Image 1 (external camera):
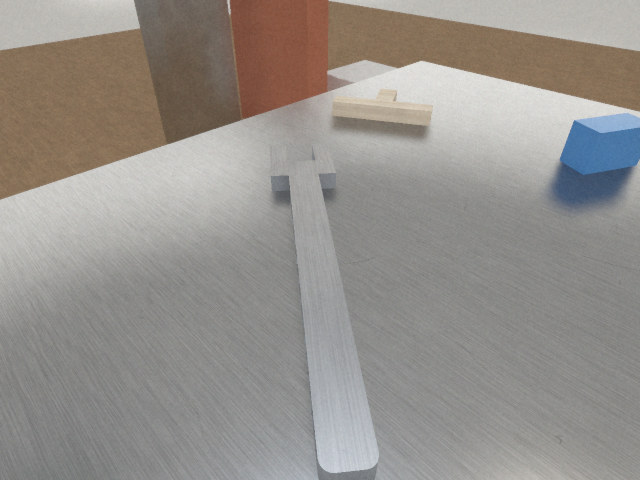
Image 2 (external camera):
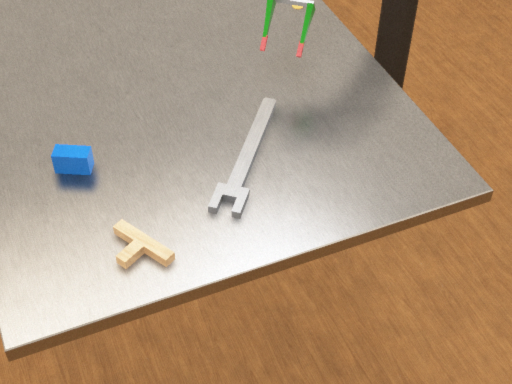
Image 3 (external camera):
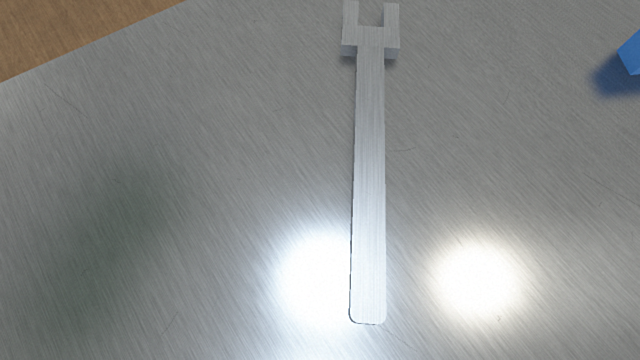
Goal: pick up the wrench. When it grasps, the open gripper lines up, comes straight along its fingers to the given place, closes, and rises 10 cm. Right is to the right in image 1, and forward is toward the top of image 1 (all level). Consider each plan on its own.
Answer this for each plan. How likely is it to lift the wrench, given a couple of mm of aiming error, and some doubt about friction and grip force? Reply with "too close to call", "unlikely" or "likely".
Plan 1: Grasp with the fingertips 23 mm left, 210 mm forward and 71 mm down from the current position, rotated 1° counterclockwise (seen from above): likely
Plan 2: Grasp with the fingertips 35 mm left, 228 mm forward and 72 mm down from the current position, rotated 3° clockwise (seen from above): likely
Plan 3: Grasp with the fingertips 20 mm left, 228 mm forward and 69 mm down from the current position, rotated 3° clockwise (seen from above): likely
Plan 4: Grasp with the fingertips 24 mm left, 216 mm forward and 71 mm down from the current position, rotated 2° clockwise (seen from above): likely
